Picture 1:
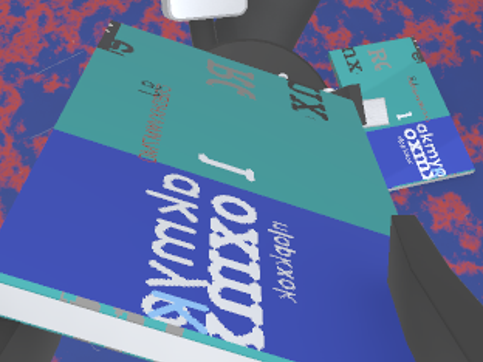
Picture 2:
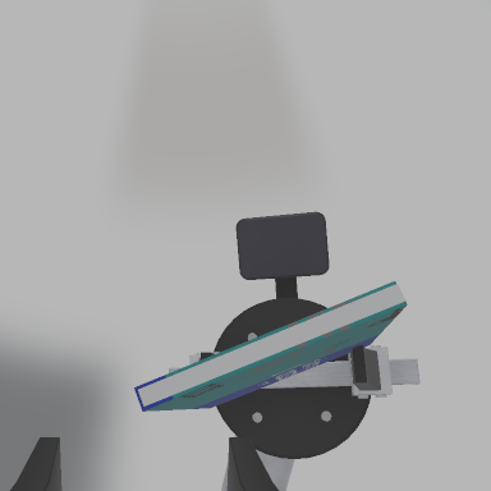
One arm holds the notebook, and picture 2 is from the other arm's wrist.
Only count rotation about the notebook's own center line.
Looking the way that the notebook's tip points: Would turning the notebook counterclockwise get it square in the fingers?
yes
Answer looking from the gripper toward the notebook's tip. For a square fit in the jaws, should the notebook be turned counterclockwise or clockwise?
counterclockwise
